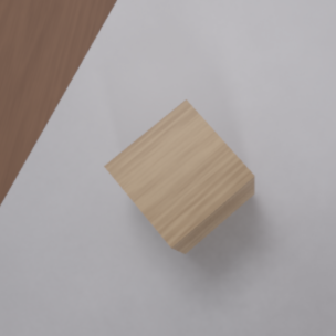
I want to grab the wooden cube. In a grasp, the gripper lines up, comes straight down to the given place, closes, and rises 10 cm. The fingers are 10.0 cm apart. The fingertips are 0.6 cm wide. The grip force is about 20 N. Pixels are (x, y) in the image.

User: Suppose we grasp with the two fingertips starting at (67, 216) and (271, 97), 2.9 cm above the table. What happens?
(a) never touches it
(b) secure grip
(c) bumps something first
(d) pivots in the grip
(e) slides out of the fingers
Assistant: b
